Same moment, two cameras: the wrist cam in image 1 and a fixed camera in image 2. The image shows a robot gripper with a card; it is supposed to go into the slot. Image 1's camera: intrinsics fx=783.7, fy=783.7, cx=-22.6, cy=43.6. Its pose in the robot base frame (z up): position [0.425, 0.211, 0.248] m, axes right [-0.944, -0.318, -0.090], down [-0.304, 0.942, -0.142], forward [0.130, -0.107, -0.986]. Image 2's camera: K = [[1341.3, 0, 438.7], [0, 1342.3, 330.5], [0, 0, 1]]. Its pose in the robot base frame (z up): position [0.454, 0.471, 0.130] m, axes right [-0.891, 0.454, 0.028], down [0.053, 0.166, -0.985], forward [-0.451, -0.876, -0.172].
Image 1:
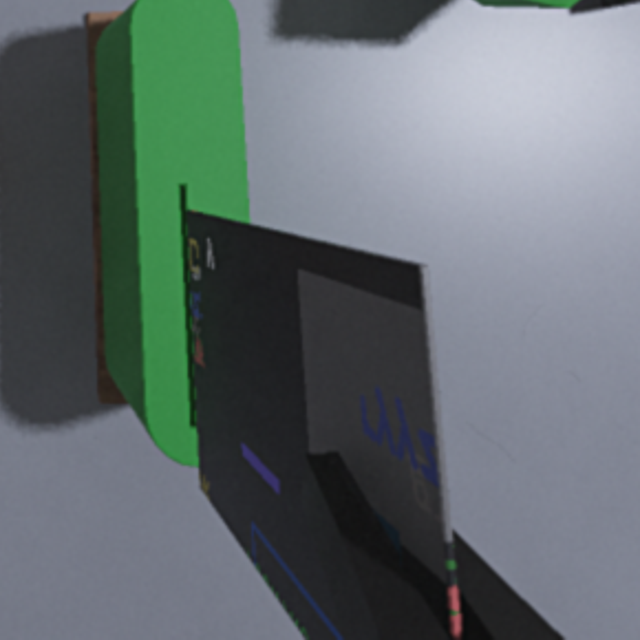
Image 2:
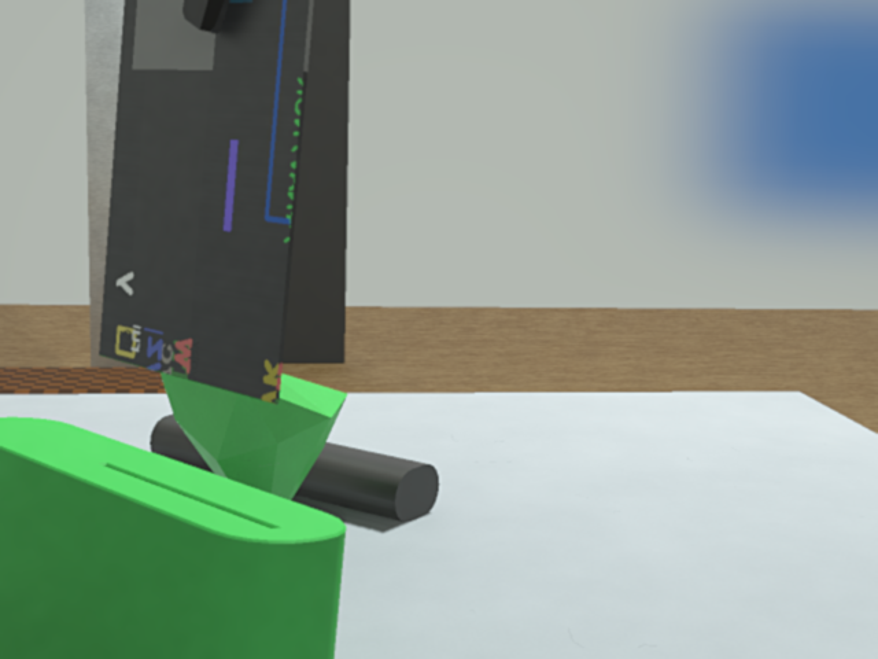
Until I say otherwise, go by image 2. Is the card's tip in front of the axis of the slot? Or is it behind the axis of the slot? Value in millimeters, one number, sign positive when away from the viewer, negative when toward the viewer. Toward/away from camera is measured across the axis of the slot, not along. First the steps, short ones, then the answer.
Image 2: tip at (182, 378), slot at (182, 493)
Image 1: tip at (194, 344), slot at (188, 303)
Let g be the gap along the axis, d the offset away from image 2's camera, and s the offset to the right in image 2
s ≈ -1.7 mm
In image 2 it looks 20.7 mm out along the axis: 0.97 g + 0.23 d = 20.7
In image 1 it looks 6.1 mm across the axis (down is positive): -1.0 d + 0.04 s = 6.1
Solving: g = 22.8 mm, d = -6.2 mm
Final answer: -6.2
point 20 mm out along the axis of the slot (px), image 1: (214, 321)
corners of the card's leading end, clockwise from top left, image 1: (186, 216), (190, 216), (203, 479), (198, 479)
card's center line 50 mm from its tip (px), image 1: (295, 428)
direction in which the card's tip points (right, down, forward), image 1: [-0.01, 0.14, 0.99]
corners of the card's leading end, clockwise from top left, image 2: (102, 356), (106, 356), (273, 402), (269, 402)
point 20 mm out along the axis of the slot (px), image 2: (191, 388)
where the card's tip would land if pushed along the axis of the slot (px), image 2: (172, 500)
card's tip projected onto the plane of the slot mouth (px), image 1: (166, 321)

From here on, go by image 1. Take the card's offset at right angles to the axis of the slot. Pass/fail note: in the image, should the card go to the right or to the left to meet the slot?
To the right
